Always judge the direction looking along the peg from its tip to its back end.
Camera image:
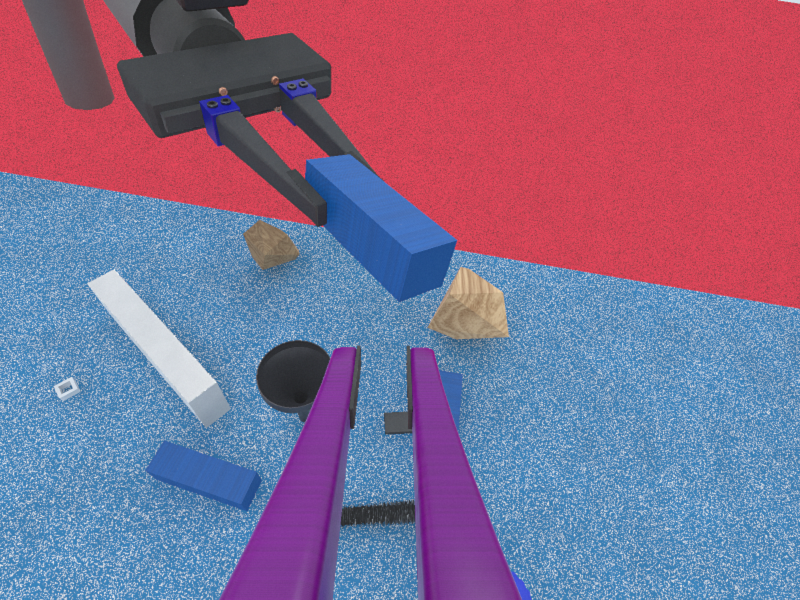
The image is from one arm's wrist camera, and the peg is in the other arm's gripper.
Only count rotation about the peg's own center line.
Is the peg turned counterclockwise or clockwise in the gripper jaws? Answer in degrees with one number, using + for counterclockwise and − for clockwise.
-10

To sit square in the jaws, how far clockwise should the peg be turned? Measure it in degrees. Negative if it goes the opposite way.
-10
